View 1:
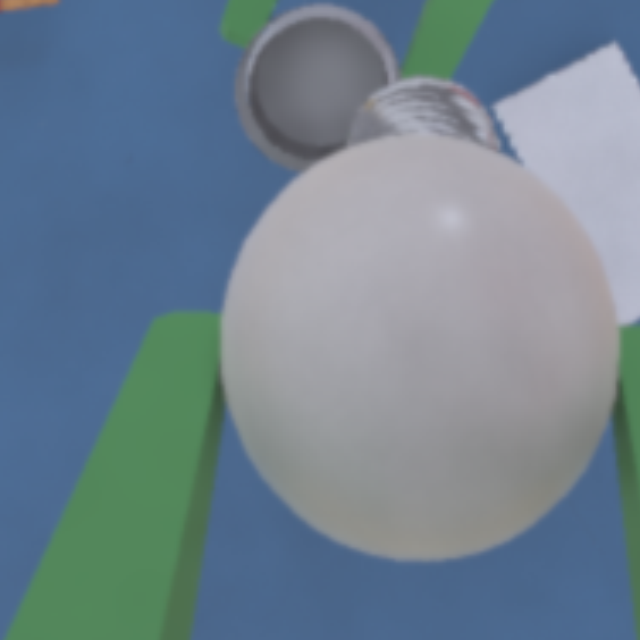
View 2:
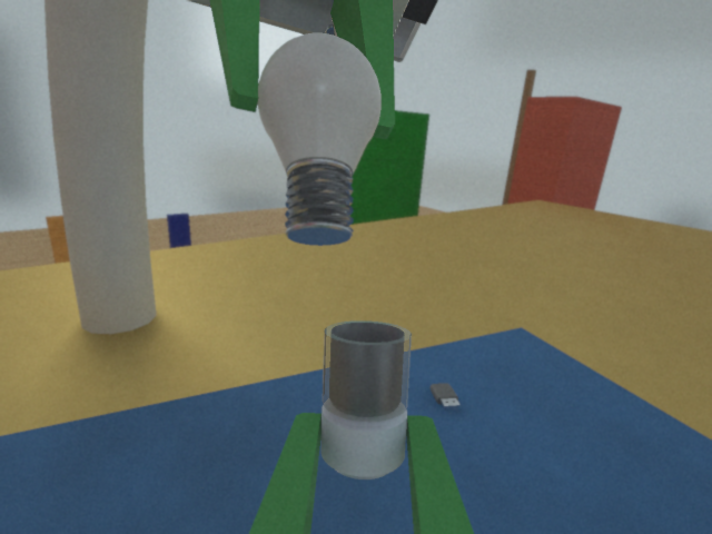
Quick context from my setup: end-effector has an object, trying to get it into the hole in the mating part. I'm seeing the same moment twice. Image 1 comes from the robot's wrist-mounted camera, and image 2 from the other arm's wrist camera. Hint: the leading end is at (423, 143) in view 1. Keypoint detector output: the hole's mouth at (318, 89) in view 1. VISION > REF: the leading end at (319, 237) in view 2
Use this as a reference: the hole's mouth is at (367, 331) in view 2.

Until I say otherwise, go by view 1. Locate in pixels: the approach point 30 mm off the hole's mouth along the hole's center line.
(313, 113)
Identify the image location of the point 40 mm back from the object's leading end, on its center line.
(417, 430)
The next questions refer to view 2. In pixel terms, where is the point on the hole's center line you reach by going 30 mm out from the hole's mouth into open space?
(373, 184)
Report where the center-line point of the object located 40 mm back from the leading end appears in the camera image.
(320, 65)
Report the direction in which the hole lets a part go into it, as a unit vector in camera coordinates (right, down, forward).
[-0.04, 0.99, 0.11]
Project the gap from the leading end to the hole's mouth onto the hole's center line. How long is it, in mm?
19 mm
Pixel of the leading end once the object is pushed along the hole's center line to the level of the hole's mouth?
(316, 330)
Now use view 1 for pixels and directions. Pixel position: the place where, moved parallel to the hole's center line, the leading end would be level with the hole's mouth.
(410, 123)
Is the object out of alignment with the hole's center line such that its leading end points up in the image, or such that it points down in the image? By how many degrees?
Up, 18°
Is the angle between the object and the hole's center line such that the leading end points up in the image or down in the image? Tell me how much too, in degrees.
Up, 18°
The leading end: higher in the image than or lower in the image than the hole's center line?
Lower
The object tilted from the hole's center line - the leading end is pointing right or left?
Right
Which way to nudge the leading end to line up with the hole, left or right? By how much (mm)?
Left, 10 mm
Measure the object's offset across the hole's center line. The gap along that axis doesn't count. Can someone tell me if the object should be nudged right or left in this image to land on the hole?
It should be nudged left.
